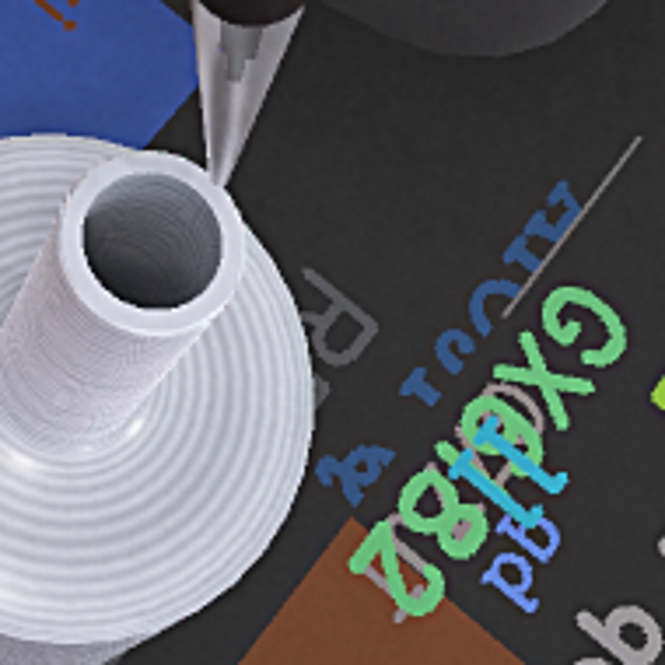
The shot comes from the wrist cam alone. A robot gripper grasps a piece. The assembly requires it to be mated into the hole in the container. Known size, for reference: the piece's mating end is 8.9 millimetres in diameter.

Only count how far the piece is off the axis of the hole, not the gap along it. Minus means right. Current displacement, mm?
-6.2 mm
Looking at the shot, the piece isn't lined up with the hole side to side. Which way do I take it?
Left
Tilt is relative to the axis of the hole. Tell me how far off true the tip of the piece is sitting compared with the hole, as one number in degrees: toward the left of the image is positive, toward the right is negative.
-10°
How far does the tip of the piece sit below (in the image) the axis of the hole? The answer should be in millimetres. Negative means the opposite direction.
-5.6
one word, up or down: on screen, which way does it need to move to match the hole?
down
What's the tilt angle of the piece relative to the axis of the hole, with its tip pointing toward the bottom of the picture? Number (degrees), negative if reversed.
-1
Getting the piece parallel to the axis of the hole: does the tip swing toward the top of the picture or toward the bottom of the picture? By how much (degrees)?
1 degree down
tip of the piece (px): (219, 177)
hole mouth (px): (152, 240)
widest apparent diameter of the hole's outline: 144 px
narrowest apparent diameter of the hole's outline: 133 px
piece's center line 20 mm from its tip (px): (228, 114)
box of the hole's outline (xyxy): [82, 172, 222, 310]
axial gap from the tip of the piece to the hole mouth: 2.1 mm
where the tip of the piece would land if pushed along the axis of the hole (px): (214, 183)
